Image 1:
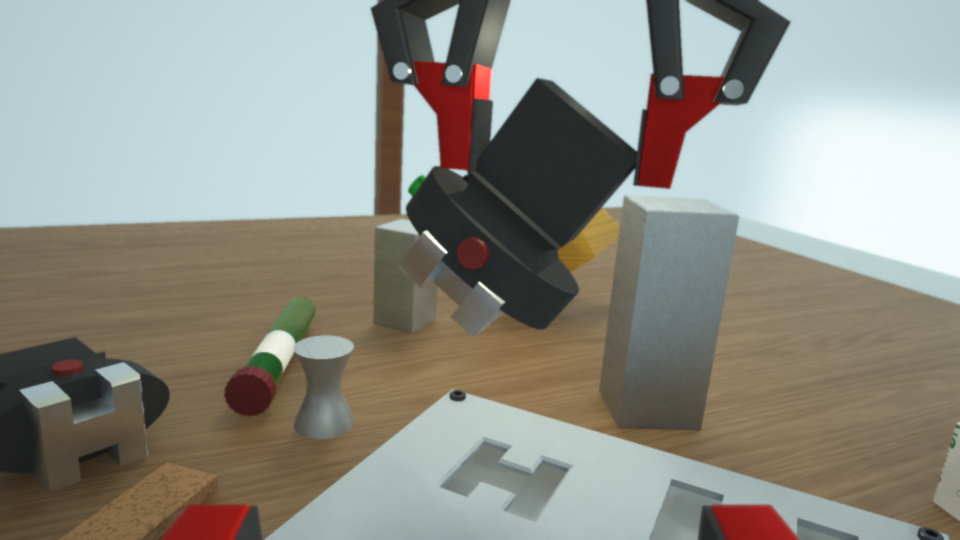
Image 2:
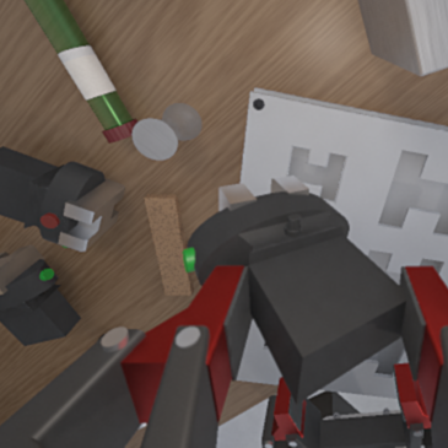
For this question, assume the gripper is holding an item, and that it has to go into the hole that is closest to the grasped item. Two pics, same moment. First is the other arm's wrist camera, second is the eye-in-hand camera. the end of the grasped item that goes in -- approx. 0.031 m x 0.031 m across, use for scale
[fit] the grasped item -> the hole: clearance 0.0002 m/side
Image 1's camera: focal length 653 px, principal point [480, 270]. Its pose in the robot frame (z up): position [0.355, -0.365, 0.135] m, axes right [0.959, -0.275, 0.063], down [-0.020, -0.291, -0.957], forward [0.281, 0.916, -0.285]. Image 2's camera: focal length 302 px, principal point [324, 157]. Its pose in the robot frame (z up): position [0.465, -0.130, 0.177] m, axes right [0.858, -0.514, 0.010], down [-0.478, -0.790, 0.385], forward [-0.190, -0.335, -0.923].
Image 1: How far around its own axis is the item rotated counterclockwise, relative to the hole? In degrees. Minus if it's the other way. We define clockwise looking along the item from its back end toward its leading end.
4

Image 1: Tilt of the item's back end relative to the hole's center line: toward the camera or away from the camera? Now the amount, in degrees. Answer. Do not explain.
toward, 11 degrees

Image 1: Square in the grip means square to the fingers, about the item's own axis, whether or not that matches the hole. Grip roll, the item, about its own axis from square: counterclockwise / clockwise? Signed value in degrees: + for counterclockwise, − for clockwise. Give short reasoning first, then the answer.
Across its leading end, its midline runs from [422, 259] to [489, 322]
Square in the fingers, that would run from [419, 261] to [491, 320]
So it's rolled about 8° clockwise
Answer: -8

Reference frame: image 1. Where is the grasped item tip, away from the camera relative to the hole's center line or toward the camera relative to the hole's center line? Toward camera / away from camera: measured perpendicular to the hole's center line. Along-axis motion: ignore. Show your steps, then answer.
Image 1: leading end at [455, 290], hole at [506, 474]
Image 2: leading end at [255, 212], hole at [314, 176]
Let g be the gap along the axis, d the offset away from image 1's camera, and s the offset to the right in image 1
s ≈ -20.1 mm
In image 1 it looks 53.6 mm out along the axis: 0.83 g + 0.55 d + 0.03 s = 53.6
In image 2 it looks 16.4 mm out along the axis: 0.44 g - 0.86 d - 0.25 s = 16.4
Solving: g = 55.3 mm, d = 15.1 mm
Answer: away
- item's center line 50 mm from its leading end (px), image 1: [553, 167]
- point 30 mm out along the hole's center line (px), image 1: [513, 389]
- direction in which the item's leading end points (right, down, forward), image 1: [-0.57, 0.72, 0.40]
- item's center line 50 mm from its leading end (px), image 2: [321, 297]
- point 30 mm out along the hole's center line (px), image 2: [313, 202]
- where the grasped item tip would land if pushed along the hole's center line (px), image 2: [274, 160]
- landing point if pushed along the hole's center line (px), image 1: [447, 444]

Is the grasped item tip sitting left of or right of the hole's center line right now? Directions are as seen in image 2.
left

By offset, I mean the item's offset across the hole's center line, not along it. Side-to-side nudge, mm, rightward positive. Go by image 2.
24.7 mm
